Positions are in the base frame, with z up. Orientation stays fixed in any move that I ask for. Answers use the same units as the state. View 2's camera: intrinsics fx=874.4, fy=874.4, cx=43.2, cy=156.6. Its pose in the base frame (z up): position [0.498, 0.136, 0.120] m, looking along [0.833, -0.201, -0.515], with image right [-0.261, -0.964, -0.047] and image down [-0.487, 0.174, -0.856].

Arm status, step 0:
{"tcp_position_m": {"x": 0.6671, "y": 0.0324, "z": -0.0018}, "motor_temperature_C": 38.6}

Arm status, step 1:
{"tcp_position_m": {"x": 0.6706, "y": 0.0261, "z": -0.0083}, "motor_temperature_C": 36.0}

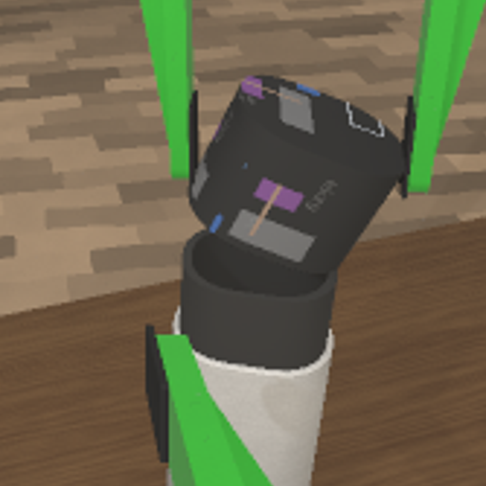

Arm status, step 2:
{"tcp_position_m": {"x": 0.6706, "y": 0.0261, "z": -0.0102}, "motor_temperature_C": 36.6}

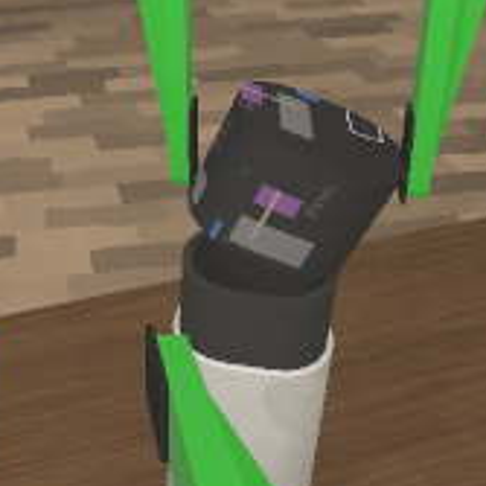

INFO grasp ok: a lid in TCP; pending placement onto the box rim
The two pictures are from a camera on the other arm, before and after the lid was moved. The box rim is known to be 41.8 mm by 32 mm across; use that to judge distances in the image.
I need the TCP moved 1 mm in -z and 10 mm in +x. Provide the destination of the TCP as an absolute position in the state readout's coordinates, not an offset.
{"x": 0.6806, "y": 0.0261, "z": -0.0112}
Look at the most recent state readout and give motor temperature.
36.6 C
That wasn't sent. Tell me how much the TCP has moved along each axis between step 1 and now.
{"x": 0.0000, "y": 0.0000, "z": -0.0019}
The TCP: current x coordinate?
0.6706
